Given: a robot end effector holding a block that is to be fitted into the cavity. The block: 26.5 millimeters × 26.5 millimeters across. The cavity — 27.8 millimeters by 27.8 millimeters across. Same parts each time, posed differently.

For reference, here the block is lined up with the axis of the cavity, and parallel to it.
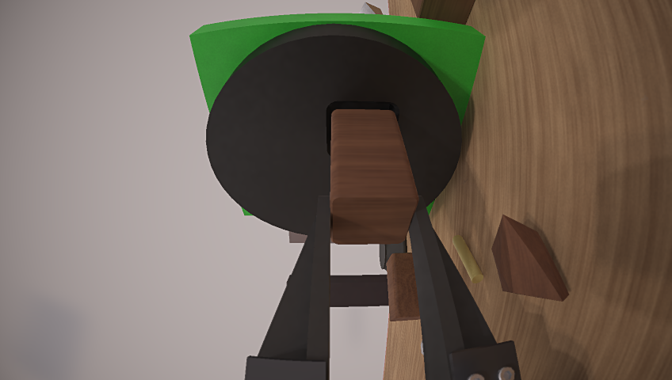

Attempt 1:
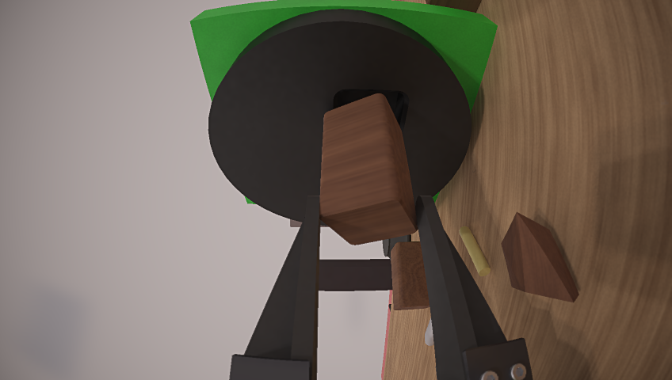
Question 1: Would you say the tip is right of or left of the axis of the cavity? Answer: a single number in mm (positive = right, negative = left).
-2.5

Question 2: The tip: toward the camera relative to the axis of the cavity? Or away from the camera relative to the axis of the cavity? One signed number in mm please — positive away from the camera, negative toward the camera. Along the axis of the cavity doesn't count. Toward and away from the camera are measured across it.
-0.6

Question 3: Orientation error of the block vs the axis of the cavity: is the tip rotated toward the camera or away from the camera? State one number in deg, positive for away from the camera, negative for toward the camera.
-6

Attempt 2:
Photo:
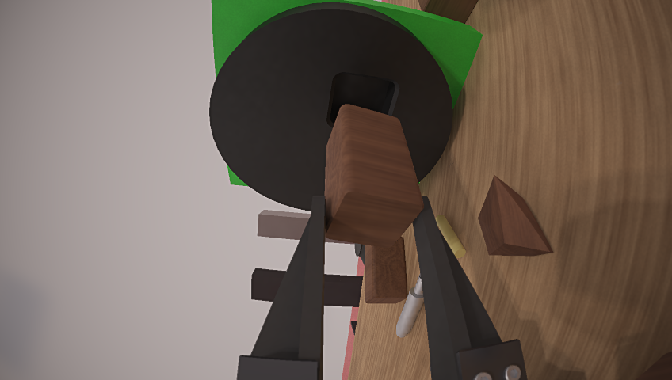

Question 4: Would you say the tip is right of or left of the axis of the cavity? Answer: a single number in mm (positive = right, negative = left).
-1.8

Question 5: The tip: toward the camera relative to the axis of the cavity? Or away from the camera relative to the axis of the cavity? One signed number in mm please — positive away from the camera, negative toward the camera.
5.0

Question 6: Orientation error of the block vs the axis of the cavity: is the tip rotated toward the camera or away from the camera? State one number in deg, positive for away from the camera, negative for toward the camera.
0
